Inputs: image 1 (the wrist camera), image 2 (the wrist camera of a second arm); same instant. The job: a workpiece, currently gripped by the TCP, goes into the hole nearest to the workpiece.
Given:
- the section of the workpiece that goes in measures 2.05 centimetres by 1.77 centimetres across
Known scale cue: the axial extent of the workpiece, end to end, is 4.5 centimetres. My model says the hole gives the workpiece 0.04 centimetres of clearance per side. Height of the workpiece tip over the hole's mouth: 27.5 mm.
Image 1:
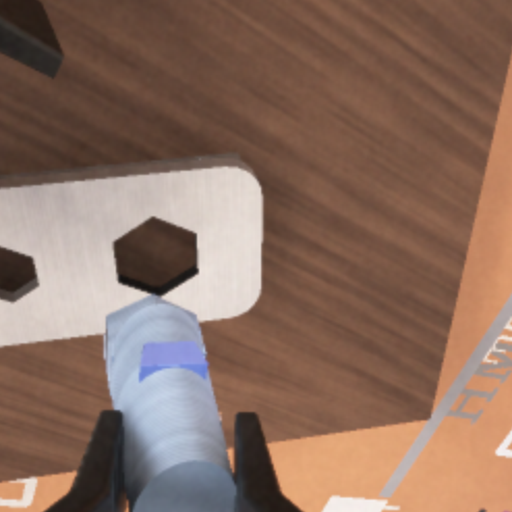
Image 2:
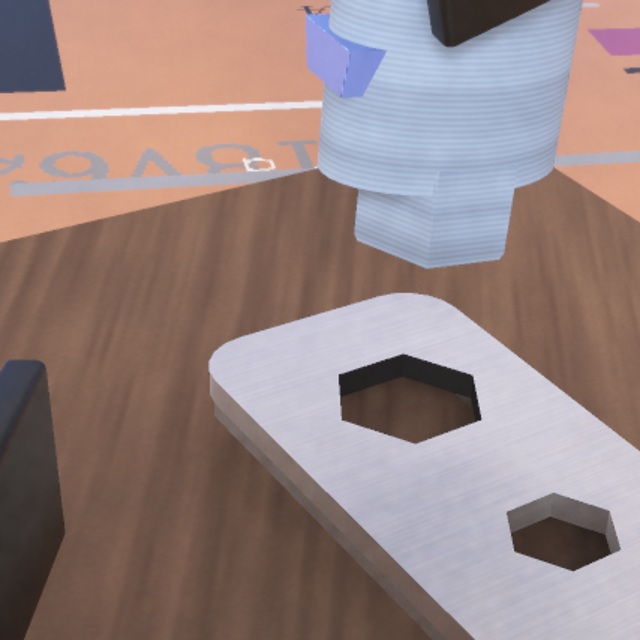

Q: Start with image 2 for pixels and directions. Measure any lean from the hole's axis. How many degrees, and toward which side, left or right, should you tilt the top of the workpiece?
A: 3 degrees, left
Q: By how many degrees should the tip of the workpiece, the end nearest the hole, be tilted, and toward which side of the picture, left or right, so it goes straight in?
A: 3° to the right
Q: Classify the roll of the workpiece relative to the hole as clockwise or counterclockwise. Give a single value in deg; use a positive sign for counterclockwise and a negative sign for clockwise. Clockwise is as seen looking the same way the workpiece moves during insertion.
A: -8
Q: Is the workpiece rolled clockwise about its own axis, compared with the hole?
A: yes
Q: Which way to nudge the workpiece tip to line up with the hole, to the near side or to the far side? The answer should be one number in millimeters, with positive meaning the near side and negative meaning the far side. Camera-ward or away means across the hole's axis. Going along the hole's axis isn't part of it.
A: -5.0
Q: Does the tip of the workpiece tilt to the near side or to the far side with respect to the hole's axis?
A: near side
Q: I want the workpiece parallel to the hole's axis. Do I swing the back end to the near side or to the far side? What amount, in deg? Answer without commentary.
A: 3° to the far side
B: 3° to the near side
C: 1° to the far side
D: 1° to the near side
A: B
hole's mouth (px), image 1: x=156, y=258
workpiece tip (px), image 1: x=149, y=331
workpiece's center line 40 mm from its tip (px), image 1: x=180, y=492
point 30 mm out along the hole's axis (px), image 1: x=175, y=344
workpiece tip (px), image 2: x=430, y=232
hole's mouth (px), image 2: x=409, y=396
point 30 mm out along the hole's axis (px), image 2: x=421, y=194
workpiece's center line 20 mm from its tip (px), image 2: x=450, y=72
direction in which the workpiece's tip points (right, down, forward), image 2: [-0.15, 0.83, 0.54]
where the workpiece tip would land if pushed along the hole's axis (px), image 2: x=417, y=418
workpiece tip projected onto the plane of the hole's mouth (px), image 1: x=134, y=253
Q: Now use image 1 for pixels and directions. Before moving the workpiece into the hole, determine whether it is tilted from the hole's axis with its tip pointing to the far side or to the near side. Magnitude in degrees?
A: near side, 4°
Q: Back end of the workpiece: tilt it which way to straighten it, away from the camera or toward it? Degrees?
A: Toward the camera, 4°
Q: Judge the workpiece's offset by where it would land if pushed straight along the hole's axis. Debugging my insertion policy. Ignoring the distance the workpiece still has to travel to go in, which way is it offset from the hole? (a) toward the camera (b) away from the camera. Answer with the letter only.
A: a
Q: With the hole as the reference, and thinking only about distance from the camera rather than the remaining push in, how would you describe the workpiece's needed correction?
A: Further from the camera
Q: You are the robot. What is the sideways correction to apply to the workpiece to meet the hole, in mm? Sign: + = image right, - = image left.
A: +4.6 mm
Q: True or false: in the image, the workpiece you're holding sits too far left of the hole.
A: True
